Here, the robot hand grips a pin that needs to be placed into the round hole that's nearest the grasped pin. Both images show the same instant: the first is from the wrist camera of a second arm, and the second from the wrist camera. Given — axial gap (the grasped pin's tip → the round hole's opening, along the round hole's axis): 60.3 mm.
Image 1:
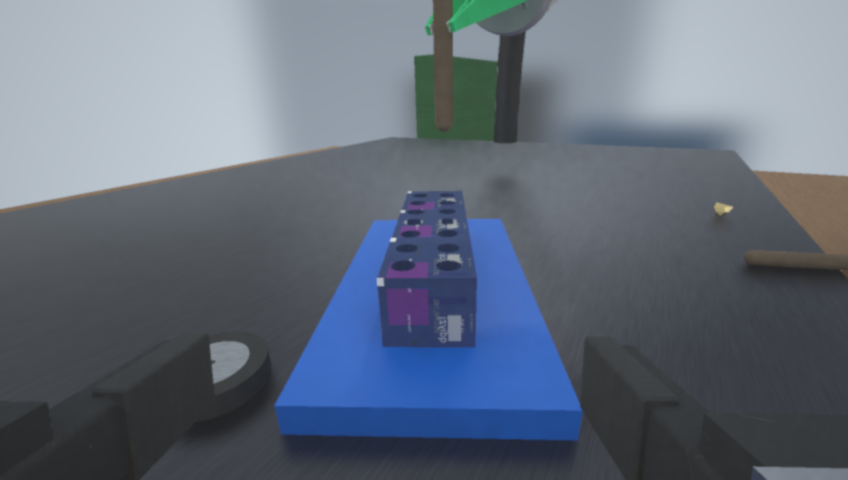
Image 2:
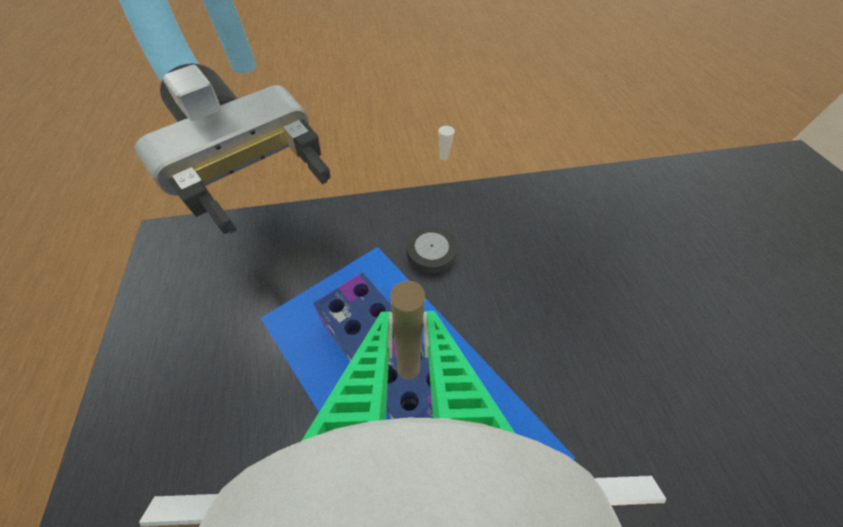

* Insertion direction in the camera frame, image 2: [-0.03, 0.57, 0.82]
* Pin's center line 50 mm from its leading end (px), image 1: [443, 53]
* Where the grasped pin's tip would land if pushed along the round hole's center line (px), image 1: [445, 212]
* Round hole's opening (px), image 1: [447, 211]
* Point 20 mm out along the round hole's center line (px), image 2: [409, 394]
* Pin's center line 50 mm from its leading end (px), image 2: [408, 337]
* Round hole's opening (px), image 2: [409, 401]
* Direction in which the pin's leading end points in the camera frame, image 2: [-0.03, 0.57, 0.82]
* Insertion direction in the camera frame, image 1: [0.03, 0.93, 0.36]

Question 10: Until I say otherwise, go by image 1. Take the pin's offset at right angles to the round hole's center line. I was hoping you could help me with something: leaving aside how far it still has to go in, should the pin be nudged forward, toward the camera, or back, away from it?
back
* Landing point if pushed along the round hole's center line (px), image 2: [409, 396]
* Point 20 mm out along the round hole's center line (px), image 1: [447, 186]
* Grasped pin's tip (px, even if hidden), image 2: [408, 371]
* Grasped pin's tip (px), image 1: [444, 131]

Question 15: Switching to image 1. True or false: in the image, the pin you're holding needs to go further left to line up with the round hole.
False

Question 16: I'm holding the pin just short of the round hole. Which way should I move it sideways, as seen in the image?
Right.
